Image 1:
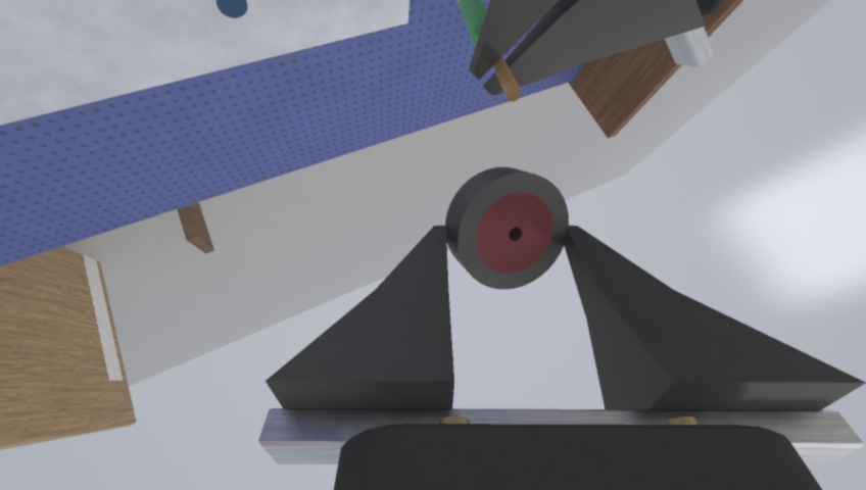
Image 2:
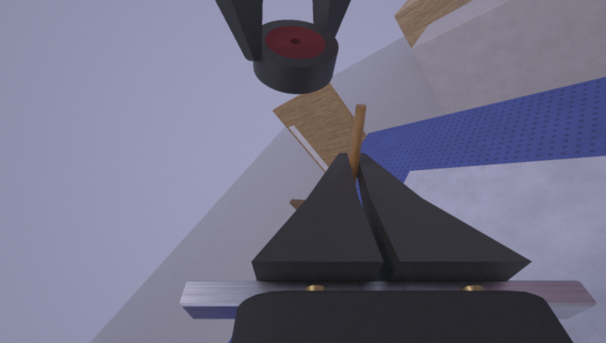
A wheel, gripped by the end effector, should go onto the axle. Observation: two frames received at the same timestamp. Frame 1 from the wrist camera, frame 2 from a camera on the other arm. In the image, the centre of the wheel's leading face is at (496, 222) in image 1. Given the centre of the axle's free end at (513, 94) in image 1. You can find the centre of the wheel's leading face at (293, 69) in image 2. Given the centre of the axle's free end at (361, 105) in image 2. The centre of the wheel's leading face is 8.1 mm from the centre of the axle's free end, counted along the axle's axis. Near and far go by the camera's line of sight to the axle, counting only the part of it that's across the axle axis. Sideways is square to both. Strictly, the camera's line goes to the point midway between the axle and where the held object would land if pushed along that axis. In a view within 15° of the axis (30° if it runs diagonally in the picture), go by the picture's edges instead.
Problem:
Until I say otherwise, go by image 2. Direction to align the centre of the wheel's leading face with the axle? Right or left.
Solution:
Right
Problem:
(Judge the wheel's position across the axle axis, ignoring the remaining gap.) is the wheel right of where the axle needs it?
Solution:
no
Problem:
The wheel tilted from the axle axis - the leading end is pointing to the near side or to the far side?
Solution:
Far side
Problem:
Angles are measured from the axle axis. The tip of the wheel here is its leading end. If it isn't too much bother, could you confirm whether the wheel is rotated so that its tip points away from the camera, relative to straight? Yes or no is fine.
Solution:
Yes
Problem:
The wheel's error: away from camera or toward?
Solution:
Away from the camera.
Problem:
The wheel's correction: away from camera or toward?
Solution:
Toward the camera.
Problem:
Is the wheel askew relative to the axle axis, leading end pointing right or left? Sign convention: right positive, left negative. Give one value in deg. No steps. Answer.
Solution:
-7.2
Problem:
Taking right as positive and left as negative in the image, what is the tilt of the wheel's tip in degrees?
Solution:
-7.2°
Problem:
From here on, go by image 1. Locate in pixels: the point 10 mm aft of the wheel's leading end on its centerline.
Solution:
(512, 232)
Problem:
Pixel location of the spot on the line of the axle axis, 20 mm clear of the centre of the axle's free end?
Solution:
(530, 129)
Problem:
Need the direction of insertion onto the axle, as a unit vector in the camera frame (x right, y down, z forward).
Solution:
[-0.01, -0.67, 0.74]
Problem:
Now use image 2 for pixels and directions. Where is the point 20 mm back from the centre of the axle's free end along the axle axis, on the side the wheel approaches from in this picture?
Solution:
(369, 40)
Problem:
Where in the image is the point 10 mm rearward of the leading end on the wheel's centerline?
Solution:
(295, 46)
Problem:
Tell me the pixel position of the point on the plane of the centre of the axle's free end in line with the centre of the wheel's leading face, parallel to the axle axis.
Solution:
(293, 89)
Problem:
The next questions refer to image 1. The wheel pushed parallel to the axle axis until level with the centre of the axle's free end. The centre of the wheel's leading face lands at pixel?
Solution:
(492, 206)
